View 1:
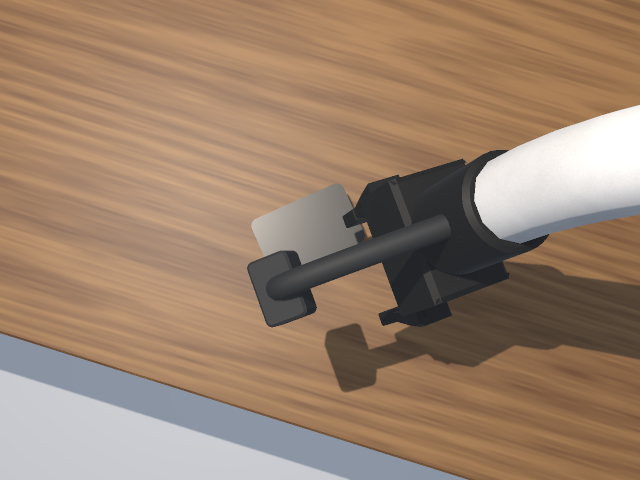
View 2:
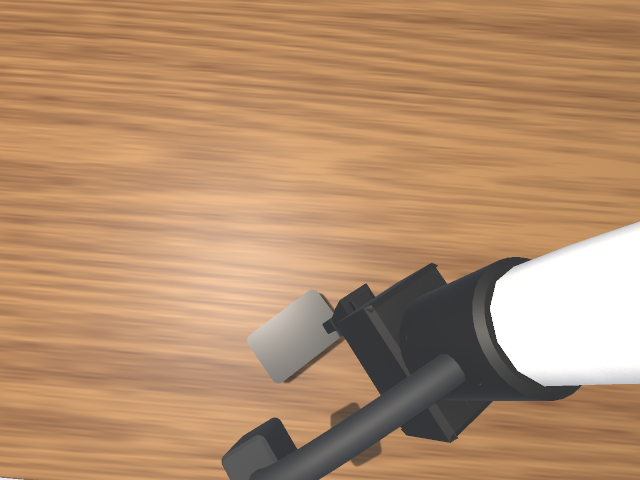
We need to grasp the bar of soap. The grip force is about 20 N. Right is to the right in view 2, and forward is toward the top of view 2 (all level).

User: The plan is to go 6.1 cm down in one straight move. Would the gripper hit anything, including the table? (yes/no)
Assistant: yes
